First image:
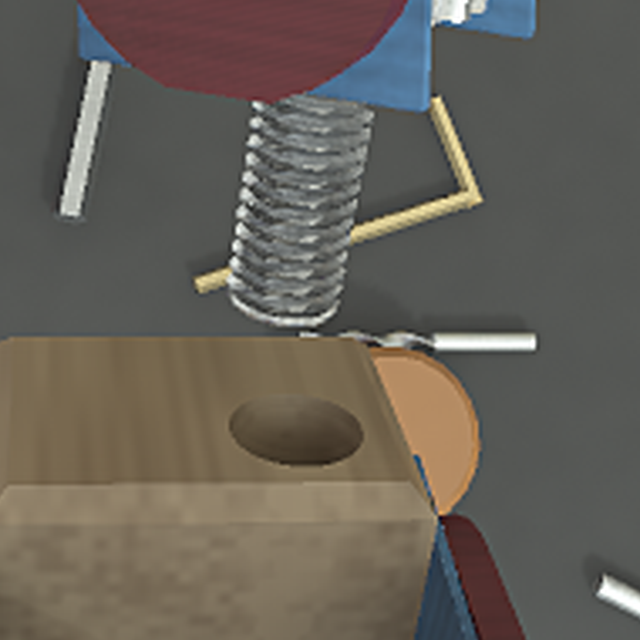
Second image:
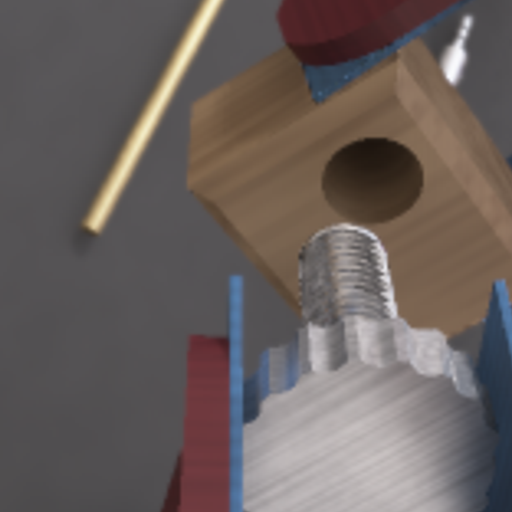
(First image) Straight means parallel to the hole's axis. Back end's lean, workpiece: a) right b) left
a

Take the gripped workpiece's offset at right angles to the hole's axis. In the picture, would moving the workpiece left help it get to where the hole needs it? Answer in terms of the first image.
No

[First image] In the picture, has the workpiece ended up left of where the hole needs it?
Yes

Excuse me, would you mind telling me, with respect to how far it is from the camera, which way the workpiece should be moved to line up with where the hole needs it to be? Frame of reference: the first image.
Nearer the camera

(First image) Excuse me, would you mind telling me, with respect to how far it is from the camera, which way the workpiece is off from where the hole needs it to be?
Too far from the camera
